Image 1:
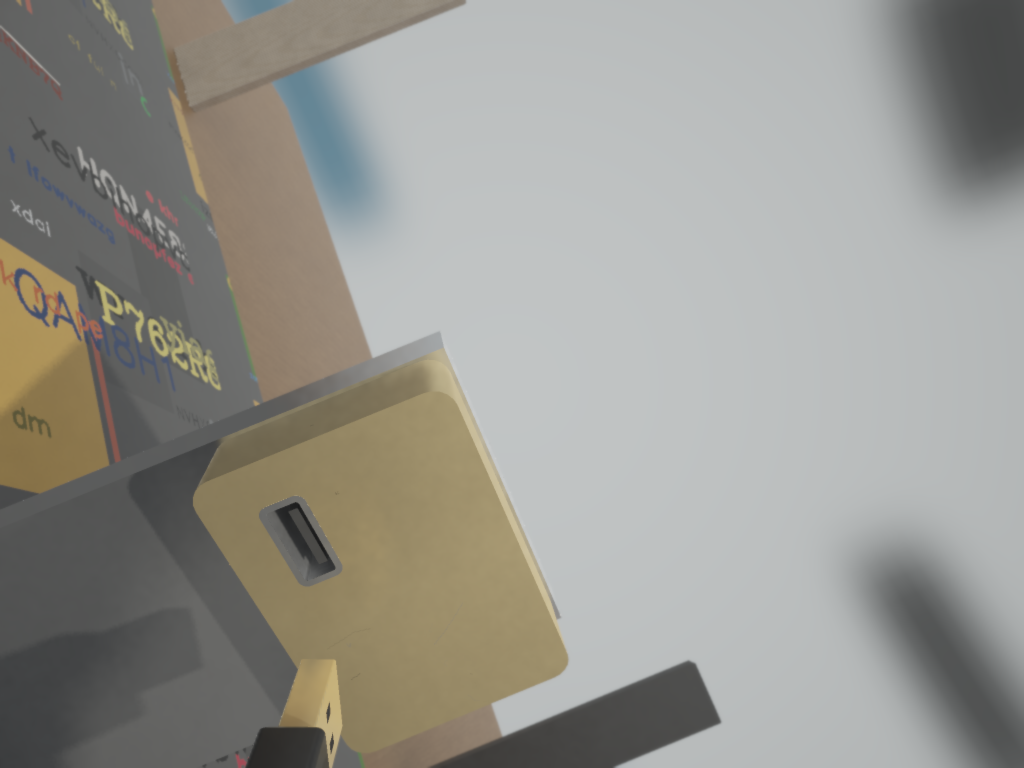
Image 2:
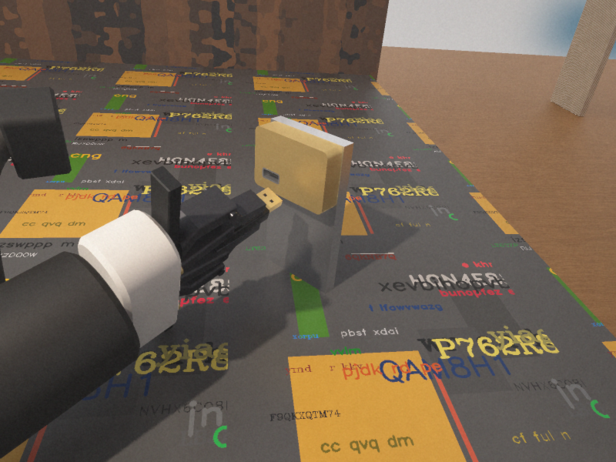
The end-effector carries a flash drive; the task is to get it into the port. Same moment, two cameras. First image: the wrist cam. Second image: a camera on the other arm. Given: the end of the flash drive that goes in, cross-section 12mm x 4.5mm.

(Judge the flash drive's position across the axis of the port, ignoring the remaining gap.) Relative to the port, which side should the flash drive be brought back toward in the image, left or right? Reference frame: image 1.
Left
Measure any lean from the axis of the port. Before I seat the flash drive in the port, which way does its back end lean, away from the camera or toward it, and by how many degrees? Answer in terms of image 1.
Away from the camera, by 4 degrees.
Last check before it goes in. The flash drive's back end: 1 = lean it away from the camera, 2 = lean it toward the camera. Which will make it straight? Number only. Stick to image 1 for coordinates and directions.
2
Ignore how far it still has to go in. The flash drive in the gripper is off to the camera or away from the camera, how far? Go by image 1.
Away from the camera, 14.6 mm.
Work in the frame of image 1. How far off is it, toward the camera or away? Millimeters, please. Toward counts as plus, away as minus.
-14.6 mm
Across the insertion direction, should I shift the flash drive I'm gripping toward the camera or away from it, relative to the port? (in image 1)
I should shift it toward the camera.
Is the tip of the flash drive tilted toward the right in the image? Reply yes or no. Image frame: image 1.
yes
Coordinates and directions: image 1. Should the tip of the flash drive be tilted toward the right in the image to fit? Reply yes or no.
no
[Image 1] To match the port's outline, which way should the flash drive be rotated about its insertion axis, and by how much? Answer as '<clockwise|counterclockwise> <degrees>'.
counterclockwise 21
